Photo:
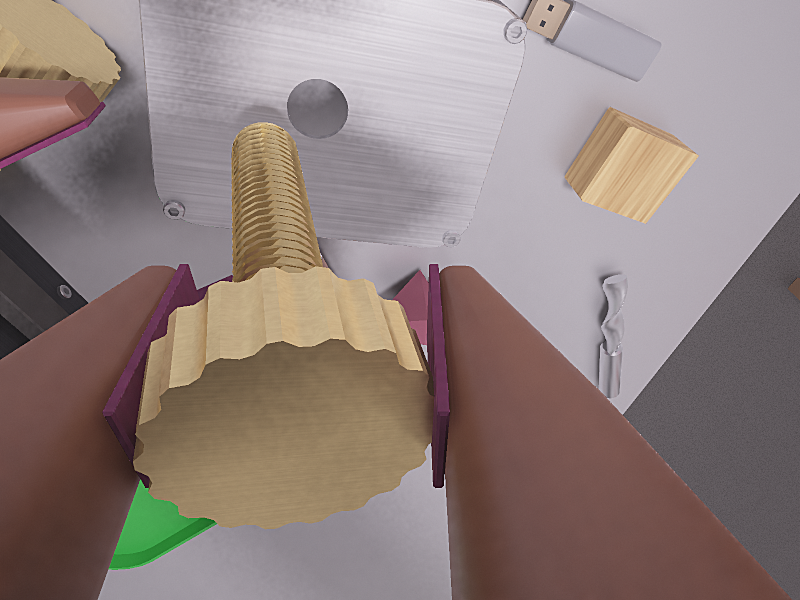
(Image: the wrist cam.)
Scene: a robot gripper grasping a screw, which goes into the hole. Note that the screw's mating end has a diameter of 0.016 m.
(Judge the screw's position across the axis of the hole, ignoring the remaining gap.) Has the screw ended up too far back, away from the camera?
Yes
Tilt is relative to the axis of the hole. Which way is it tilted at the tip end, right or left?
left
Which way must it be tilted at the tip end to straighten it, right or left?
right
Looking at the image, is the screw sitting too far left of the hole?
Yes
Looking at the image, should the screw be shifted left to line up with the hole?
No
